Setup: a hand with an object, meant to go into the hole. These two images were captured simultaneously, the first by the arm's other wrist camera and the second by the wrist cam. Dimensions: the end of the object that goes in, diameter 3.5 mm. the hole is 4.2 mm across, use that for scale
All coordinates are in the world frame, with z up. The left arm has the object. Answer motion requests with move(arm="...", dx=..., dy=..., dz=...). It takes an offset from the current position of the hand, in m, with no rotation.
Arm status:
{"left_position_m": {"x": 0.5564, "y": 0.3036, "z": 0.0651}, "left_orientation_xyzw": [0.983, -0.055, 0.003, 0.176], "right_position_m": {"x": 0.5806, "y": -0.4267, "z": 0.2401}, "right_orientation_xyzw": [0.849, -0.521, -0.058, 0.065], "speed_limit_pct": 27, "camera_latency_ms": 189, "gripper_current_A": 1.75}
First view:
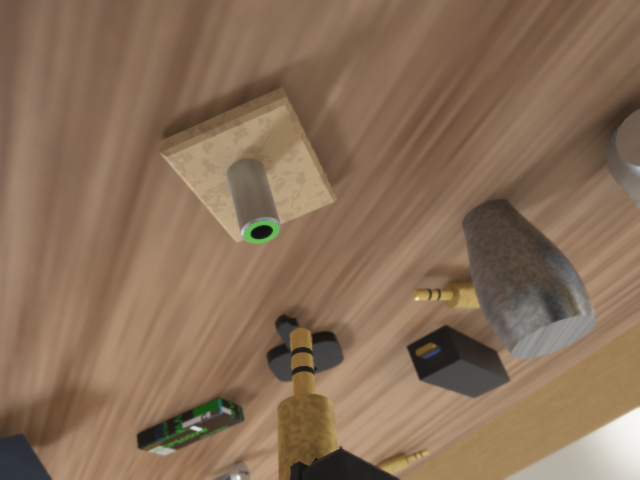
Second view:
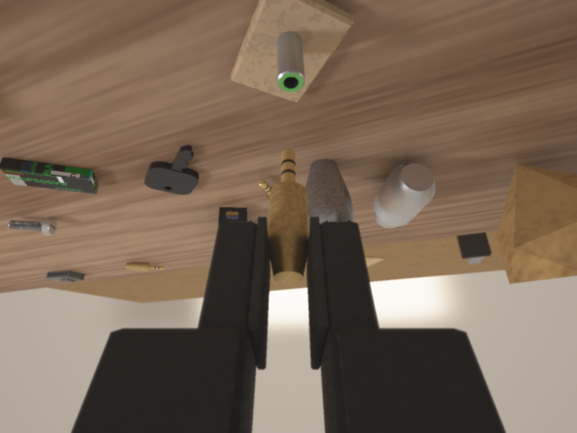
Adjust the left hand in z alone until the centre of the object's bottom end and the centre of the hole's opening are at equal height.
move(arm="left", dx=0.0000, dy=0.0000, dz=-0.0191)

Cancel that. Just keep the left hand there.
move(arm="left", dx=0.0000, dy=0.0000, dz=0.0000)
